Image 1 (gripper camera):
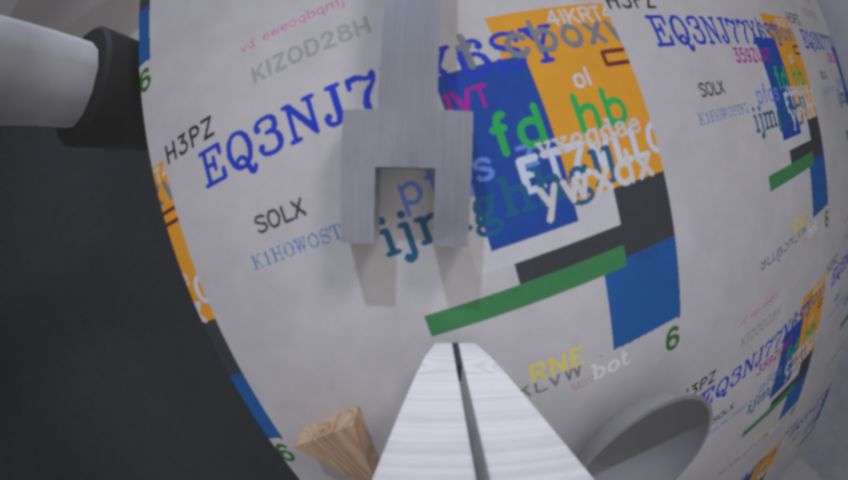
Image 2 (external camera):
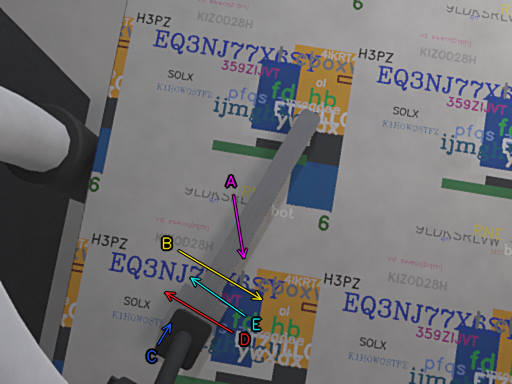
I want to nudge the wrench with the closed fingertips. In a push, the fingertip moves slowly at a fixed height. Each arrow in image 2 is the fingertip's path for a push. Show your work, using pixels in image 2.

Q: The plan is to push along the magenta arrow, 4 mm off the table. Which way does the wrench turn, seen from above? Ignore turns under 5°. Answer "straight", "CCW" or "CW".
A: Center of mass: (241, 234)
Path: (233, 195) to (243, 257)
Looking along the push, its line passes 2 mm right of the center of mass.
That leaves almost no lever to turn it.
Answer: straight
